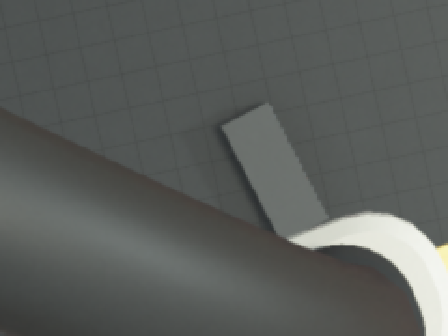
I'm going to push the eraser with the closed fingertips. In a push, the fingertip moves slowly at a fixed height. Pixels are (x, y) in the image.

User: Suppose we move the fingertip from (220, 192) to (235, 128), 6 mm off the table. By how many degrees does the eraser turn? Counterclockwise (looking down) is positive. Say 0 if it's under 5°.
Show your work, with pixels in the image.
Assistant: In the image, it goes mostly up.
The center of mass is at (275, 172).
The push's line passes left of the center of mass.
Pushing up, left of the center of mass, turns it clockwise.
Answer: -21
